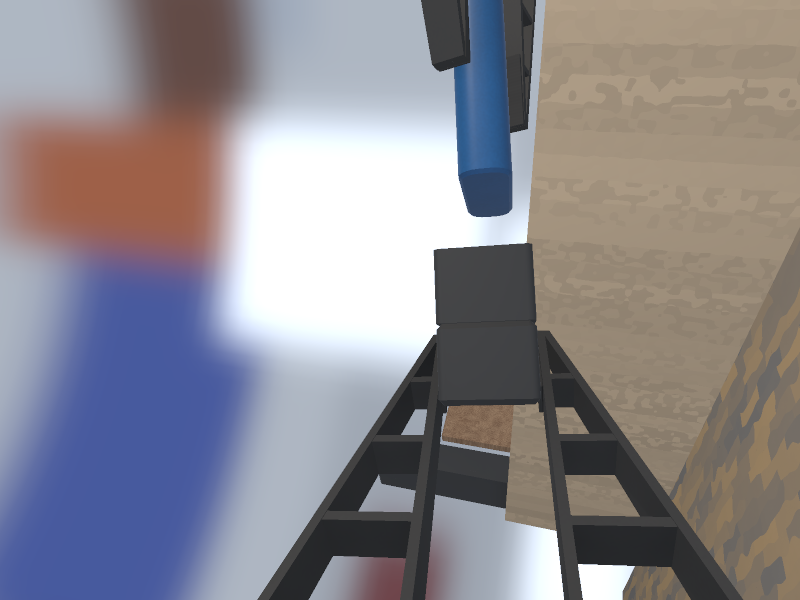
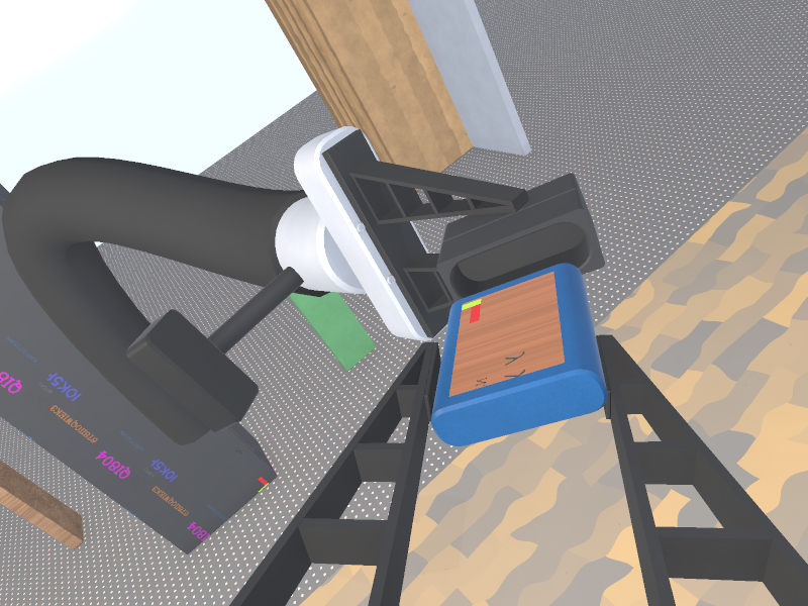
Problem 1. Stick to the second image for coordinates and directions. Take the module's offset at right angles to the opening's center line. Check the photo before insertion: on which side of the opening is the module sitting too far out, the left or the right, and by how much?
The left, 1 mm
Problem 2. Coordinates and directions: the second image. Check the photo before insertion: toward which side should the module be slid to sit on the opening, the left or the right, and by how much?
The right, 1 mm
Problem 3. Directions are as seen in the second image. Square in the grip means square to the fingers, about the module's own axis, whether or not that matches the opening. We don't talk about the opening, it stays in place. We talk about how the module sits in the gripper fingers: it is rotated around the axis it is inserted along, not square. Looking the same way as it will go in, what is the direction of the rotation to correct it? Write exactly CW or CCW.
CW
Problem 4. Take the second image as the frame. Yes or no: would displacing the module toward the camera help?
Yes
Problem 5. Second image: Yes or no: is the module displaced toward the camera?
No
